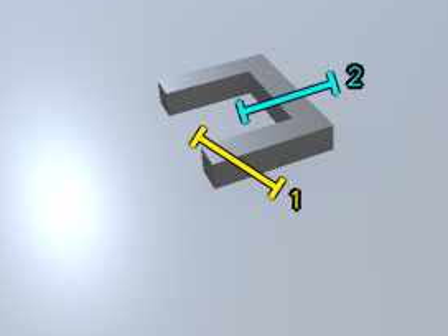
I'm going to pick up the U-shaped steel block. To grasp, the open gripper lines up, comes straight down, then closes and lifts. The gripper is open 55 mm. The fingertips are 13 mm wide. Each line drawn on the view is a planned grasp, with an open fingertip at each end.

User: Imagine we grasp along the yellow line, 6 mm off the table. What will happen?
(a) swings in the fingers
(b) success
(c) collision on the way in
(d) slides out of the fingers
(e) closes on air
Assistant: b
